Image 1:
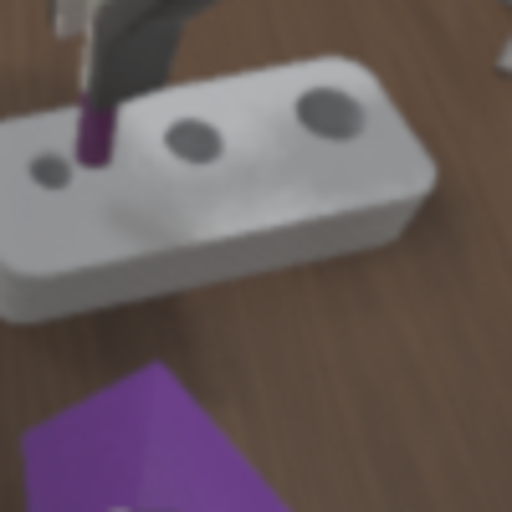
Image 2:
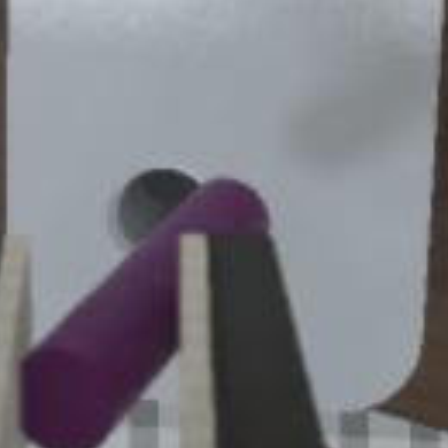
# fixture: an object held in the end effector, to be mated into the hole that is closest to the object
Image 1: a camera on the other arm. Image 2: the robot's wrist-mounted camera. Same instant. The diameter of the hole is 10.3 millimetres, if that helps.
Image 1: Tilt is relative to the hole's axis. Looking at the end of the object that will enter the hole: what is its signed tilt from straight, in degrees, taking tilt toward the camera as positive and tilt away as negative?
12°
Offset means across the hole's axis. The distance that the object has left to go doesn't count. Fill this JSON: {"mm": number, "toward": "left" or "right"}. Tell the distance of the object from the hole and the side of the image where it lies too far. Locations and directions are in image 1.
{"mm": 8.0, "toward": "right"}
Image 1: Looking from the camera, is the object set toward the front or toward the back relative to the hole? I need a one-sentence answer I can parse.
It is set toward the front.
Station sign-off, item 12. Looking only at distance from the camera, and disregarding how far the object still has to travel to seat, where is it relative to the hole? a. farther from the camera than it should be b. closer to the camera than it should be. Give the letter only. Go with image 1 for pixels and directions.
b
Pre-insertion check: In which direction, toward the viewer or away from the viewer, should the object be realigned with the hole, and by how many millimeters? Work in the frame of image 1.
Away from the viewer, 3.6 mm
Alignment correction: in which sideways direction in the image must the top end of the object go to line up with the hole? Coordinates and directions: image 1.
Right
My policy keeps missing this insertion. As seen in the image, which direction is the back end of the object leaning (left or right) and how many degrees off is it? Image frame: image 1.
Left, 8 degrees
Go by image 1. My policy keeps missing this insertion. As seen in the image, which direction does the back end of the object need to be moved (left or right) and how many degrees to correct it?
Right, 8 degrees
